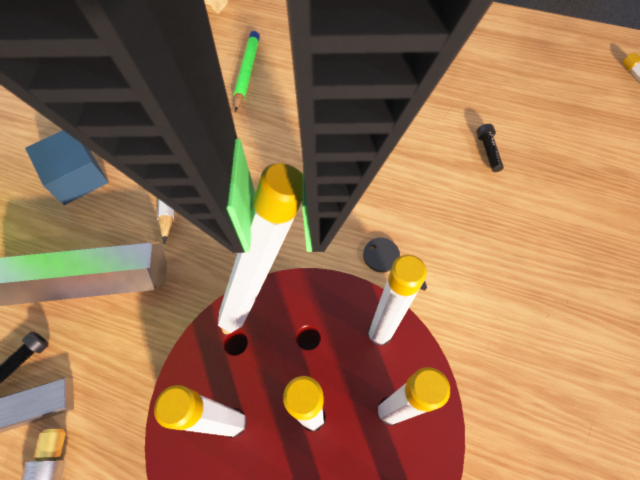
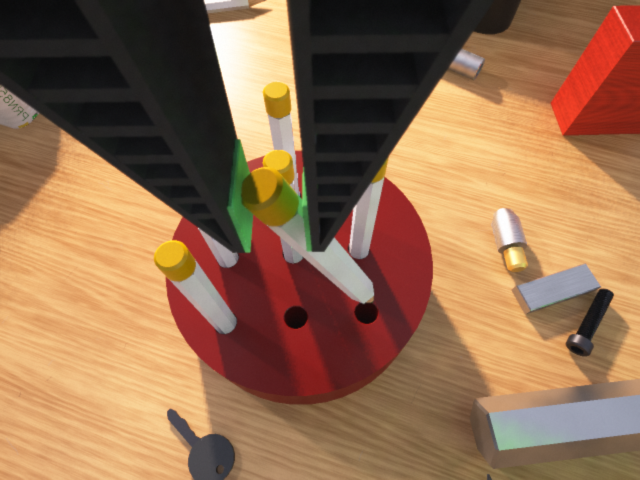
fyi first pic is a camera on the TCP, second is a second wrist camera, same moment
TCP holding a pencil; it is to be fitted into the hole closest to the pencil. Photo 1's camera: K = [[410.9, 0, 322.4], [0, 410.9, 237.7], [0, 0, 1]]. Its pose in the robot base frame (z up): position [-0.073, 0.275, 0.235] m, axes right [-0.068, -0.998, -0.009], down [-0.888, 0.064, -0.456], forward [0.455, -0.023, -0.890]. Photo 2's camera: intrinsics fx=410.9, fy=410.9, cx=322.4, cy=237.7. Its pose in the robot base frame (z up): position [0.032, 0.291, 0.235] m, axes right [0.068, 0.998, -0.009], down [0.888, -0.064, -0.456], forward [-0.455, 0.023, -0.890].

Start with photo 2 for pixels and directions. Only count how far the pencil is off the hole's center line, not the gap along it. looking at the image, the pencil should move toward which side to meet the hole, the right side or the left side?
the left side

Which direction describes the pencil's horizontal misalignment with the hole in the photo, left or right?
Right

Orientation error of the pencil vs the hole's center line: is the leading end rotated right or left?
Right

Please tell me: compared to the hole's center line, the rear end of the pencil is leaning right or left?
Left

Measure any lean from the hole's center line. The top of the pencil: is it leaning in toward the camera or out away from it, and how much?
In toward the camera, 10 degrees

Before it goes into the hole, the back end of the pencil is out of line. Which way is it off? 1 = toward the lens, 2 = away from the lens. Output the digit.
1

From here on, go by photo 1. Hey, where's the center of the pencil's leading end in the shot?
(224,333)

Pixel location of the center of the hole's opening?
(235,342)

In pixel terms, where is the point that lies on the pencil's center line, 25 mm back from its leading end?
(232,313)

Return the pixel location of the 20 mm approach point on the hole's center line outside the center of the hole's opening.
(226,332)

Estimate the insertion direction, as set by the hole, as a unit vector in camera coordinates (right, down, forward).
[0.01, 0.46, 0.89]

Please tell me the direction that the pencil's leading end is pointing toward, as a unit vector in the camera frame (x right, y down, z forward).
[-0.31, 0.50, 0.81]

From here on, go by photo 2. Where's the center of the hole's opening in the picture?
(366,312)

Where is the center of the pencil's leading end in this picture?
(372,301)

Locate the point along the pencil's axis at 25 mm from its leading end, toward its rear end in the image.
(358,286)

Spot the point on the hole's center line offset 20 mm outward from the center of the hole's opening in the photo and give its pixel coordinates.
(370,299)

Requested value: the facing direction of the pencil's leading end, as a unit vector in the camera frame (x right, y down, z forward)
[0.33, 0.36, 0.87]

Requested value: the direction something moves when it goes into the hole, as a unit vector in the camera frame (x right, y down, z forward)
[0.01, 0.46, 0.89]

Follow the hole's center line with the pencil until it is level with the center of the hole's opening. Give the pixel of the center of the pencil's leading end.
(368,312)

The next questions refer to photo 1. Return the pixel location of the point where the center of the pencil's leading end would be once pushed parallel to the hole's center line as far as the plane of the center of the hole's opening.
(233,342)
